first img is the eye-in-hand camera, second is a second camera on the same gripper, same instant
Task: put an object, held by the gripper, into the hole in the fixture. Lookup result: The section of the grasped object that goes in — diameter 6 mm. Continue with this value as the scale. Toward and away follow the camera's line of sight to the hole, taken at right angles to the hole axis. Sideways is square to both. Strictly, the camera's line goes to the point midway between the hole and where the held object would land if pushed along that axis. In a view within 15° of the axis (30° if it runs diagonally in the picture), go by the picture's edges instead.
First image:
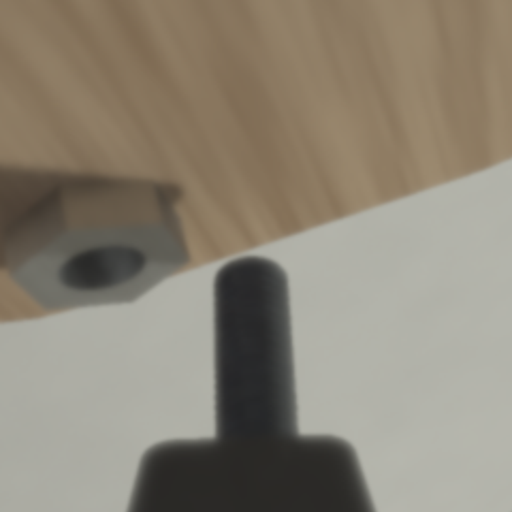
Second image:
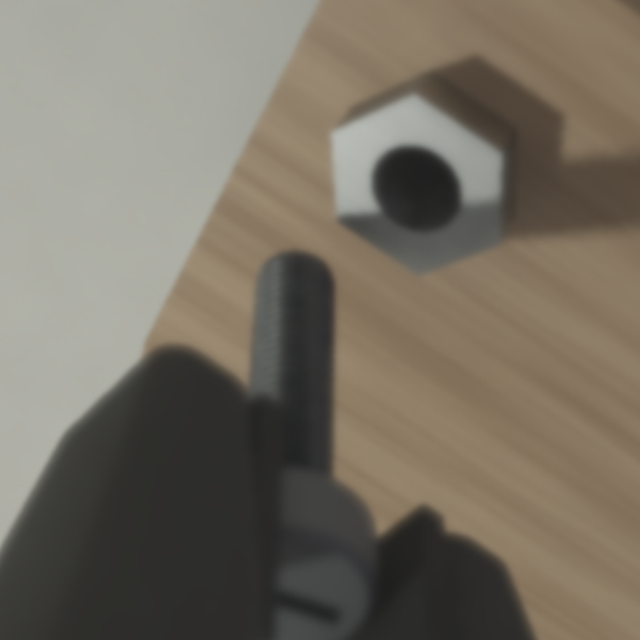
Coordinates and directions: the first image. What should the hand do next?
Swing the object's back end 10° to the right and 17° further from the camera, pivoting on its tip. Shift the object 0.0110 m to the left and 0.0016 m nearer to the camera. Then push it straight in.
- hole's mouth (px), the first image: [102, 268]
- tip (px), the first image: [251, 280]
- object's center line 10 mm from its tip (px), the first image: [254, 381]
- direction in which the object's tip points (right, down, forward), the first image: [-0.03, -0.67, 0.74]
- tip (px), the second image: [295, 281]
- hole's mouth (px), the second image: [416, 189]
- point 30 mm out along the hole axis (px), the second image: [255, 435]
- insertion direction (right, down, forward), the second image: [0.34, -0.64, 0.69]
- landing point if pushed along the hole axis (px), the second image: [311, 259]
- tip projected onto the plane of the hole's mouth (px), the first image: [241, 245]
